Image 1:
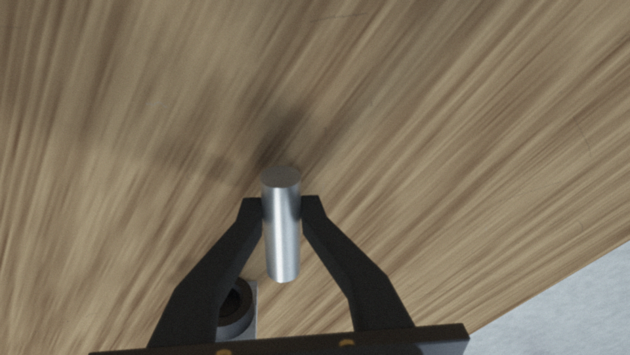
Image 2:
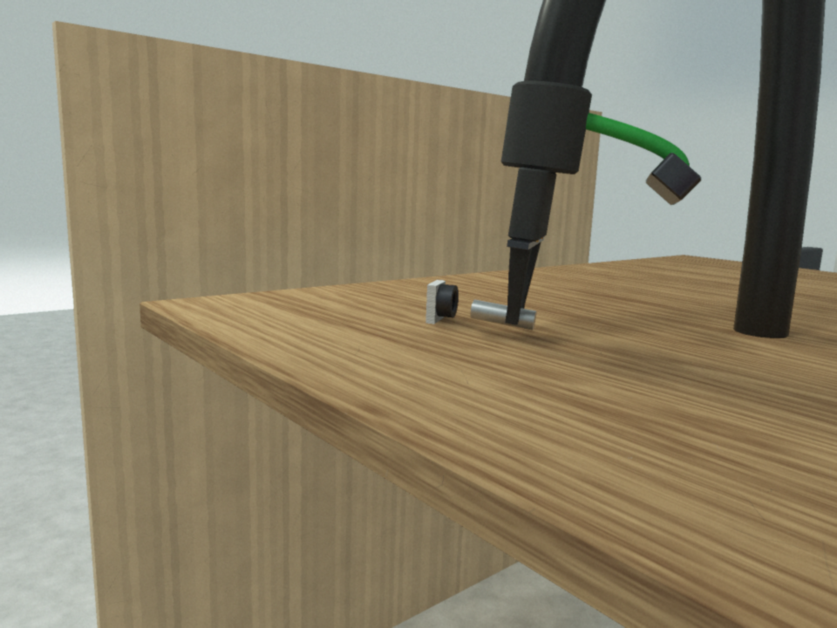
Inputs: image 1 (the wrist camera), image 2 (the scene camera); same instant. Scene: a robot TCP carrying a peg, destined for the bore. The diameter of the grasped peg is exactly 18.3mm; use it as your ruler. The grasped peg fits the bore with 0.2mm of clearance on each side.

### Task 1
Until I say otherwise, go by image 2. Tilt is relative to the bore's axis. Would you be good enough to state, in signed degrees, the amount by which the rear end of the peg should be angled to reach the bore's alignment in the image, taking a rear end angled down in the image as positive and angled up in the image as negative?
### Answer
-5°

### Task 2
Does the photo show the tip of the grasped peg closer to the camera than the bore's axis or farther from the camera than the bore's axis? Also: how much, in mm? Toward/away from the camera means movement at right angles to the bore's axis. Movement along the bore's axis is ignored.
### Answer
closer, 34.8 mm

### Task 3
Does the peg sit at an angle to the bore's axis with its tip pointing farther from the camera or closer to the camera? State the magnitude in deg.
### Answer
closer, 1 degree

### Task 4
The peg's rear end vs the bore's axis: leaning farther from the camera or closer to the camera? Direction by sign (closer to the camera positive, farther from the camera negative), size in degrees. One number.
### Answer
-1

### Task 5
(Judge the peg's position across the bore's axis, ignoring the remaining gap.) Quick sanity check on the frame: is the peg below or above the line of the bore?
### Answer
Below

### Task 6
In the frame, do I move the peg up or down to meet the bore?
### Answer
up

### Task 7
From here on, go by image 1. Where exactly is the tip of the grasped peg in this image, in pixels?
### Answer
(283, 268)

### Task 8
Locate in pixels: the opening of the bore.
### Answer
(223, 299)

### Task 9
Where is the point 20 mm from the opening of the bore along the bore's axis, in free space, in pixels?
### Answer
(218, 278)

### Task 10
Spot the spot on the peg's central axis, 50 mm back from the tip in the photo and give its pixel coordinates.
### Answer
(281, 193)

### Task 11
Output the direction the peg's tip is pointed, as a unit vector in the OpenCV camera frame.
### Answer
[-0.03, 0.83, 0.55]

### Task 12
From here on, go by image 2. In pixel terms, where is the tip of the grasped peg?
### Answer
(472, 308)

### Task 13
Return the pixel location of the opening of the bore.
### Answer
(454, 301)

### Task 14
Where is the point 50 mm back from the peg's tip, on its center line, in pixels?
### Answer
(524, 318)

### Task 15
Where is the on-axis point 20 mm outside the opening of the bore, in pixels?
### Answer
(473, 303)

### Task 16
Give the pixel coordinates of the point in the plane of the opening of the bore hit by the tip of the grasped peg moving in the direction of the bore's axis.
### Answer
(445, 306)

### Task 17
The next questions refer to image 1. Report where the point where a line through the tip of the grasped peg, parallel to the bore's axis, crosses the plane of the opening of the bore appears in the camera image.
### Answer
(284, 297)

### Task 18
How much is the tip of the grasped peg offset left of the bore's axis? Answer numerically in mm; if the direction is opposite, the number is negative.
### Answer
-34.7

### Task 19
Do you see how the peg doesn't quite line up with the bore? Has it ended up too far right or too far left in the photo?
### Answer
It's ended up too far right.
